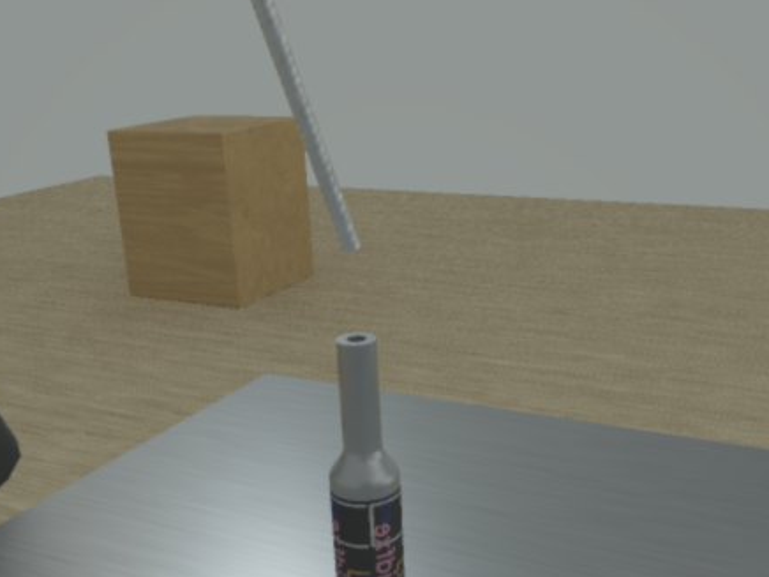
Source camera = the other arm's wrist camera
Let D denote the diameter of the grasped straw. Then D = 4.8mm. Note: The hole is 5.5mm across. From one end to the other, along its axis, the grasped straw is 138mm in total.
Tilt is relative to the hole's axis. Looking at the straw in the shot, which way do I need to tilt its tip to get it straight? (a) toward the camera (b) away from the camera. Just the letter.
a
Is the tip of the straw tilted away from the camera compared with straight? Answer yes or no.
yes
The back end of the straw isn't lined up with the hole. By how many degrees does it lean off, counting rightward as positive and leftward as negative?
-15°
